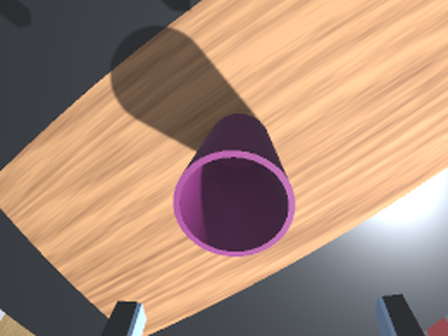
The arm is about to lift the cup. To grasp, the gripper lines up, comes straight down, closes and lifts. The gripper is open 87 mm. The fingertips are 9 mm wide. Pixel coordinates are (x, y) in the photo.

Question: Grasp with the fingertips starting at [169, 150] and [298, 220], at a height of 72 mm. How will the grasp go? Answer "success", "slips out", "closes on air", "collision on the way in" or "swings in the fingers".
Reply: success
